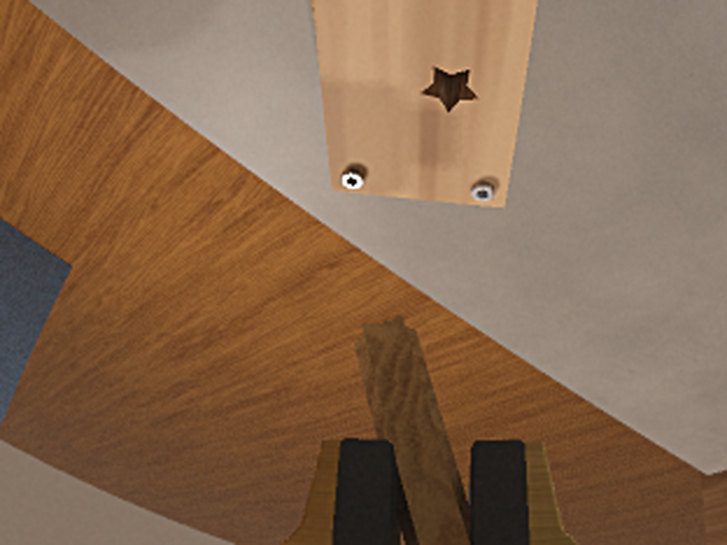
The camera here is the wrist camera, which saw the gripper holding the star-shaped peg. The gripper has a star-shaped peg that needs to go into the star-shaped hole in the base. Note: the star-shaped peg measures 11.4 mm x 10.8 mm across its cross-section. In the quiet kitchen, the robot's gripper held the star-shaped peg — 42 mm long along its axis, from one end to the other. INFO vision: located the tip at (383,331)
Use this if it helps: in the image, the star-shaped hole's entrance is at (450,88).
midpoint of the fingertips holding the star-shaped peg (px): (434,465)
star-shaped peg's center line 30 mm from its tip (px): (428,493)
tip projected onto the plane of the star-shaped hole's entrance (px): (414,161)
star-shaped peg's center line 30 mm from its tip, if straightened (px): (357,493)
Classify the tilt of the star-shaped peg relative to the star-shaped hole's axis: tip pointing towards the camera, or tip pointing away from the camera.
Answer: towards
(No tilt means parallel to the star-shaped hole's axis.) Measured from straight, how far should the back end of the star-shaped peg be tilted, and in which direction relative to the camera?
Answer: 2°, toward the camera
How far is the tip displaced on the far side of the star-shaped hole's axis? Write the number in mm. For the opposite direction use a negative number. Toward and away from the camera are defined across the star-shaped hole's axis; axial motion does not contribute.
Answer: 21
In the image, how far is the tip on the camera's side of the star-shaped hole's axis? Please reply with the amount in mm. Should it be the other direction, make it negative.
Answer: -21
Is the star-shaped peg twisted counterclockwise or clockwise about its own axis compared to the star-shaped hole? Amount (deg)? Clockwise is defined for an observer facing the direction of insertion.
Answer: counterclockwise, 3°
